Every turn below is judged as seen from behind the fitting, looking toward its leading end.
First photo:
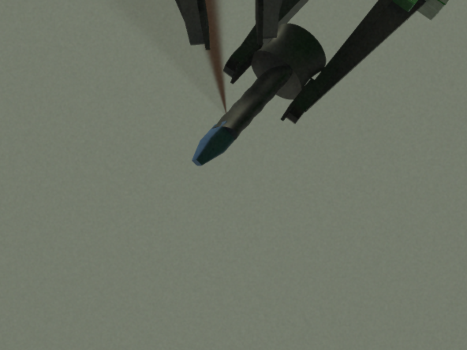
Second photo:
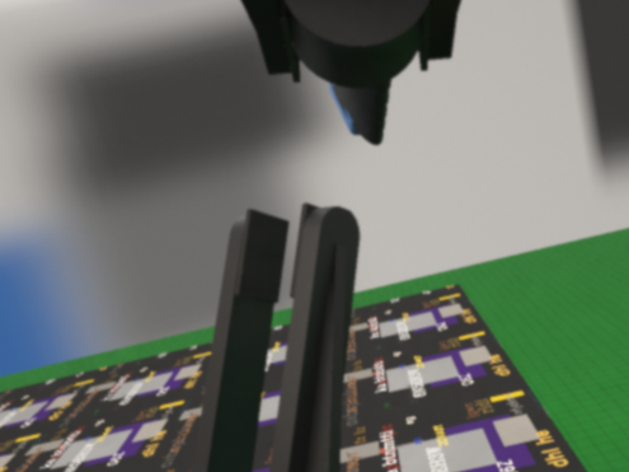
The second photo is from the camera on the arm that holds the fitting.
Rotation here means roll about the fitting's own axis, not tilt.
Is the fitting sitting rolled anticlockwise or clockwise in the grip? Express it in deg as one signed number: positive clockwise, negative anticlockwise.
-21.1
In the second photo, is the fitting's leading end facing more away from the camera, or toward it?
Away
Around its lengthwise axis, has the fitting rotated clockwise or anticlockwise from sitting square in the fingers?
Anticlockwise
